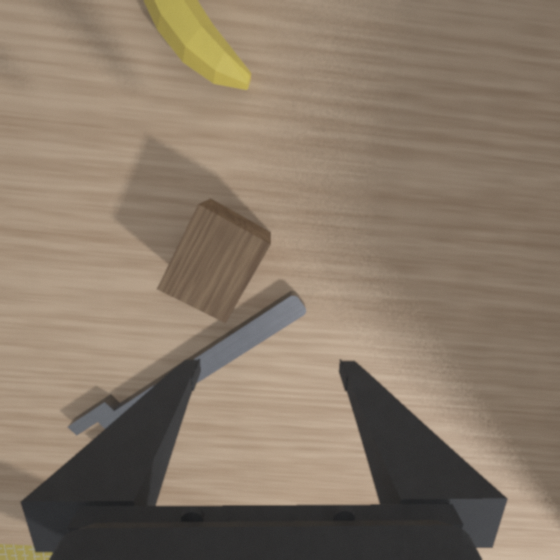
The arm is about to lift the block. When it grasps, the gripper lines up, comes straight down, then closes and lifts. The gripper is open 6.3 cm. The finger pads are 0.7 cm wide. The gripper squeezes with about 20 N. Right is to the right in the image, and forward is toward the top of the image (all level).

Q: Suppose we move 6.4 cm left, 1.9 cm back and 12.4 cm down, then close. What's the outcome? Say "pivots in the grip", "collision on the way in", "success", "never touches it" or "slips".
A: collision on the way in

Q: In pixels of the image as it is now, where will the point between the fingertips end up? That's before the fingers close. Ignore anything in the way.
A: (193, 302)

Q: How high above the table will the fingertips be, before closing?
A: 2.2 cm

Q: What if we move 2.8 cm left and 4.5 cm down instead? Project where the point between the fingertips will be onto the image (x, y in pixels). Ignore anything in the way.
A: (223, 322)

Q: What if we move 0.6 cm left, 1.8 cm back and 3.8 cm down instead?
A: (261, 355)
